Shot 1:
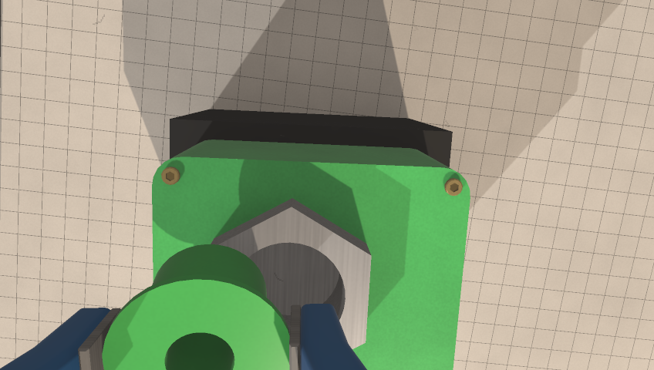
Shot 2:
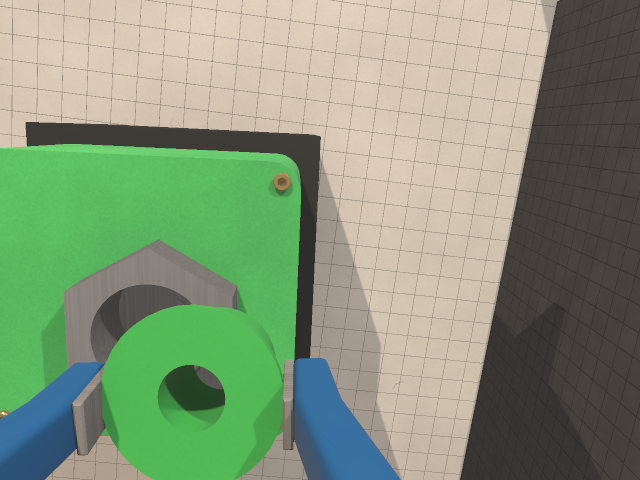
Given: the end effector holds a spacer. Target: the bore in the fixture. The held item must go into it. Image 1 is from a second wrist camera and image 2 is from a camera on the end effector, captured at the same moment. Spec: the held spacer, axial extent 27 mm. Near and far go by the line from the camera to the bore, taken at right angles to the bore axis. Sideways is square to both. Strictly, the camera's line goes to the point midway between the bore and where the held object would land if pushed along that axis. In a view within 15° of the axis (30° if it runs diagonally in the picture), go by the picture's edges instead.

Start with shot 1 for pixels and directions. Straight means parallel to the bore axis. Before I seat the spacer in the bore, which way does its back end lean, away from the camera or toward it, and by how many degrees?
Away from the camera, by 7 degrees.
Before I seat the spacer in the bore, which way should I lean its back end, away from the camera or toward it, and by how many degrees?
Toward the camera, by 7 degrees.
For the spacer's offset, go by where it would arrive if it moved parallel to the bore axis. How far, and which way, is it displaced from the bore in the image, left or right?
20.5 mm left
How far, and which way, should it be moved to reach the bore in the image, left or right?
20.5 mm right
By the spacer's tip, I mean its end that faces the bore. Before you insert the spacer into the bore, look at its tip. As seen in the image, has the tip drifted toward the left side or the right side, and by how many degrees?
The left side, 7 degrees
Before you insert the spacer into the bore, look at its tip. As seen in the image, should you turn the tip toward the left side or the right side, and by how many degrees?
The right side, 7 degrees
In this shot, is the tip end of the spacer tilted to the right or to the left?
It's tilted to the left.
